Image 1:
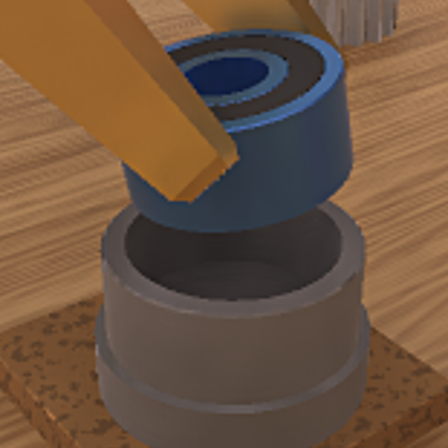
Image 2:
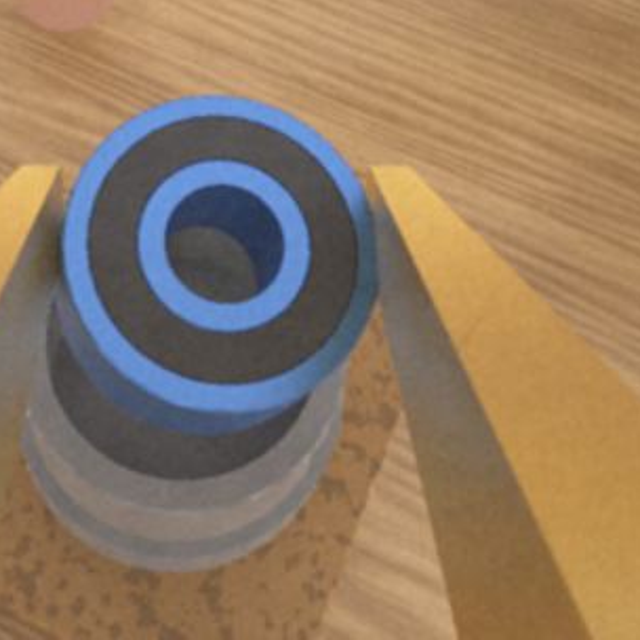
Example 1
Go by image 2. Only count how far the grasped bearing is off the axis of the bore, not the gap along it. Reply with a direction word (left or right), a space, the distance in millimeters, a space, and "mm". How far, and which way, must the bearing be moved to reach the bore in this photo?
left 1 mm
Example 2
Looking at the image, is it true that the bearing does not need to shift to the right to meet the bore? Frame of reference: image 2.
Yes
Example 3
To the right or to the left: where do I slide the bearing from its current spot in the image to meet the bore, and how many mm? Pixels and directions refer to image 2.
To the left, 1 mm
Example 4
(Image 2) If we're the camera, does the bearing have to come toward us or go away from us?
toward us
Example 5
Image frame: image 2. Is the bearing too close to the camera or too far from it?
Too far
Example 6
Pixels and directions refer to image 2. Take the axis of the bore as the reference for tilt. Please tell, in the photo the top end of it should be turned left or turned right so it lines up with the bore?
left
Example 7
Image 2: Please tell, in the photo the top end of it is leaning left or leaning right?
right
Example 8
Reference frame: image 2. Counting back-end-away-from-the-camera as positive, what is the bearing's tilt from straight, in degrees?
-7 degrees
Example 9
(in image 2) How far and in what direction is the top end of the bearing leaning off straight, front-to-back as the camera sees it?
7° toward the camera
